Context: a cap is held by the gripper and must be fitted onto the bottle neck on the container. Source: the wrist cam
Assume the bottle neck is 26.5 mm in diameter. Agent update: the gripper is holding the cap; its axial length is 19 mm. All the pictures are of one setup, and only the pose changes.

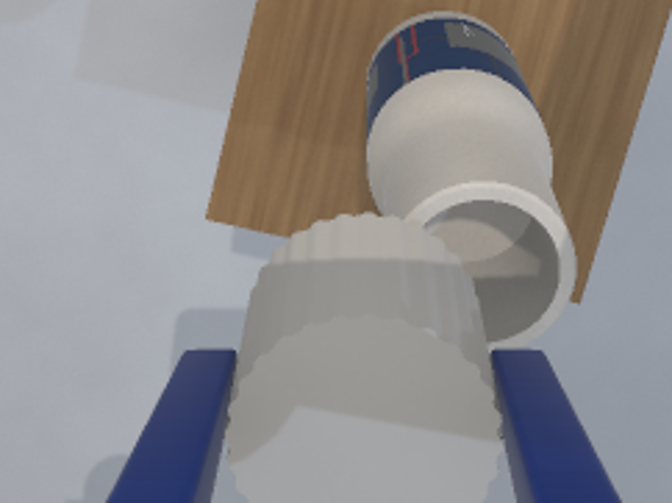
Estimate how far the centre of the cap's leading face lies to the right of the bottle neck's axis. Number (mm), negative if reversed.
-16.8

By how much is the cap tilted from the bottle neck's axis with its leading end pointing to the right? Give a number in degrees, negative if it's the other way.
0

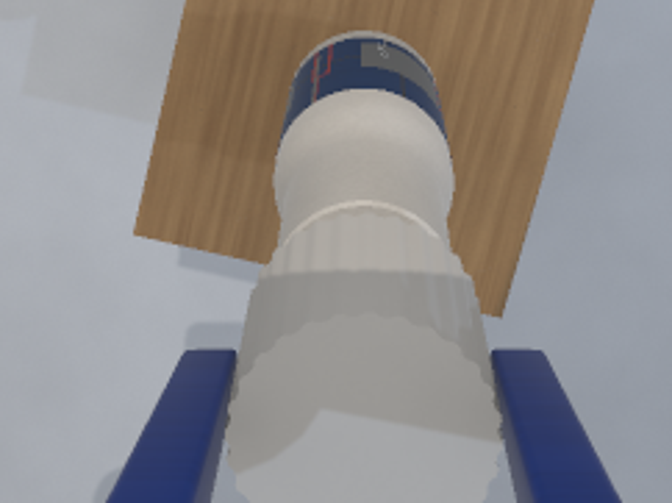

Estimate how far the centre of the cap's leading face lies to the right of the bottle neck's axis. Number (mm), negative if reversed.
0.0

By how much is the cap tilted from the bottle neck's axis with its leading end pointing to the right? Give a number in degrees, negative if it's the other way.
0

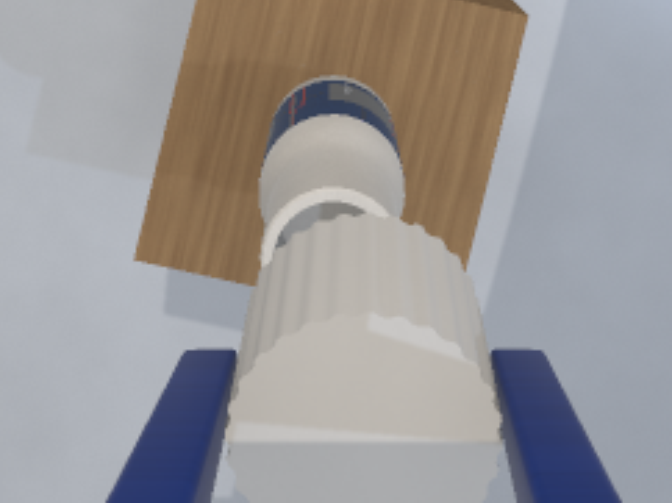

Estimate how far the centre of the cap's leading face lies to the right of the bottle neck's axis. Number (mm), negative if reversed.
4.7

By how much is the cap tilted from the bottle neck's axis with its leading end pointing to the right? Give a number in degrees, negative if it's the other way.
2
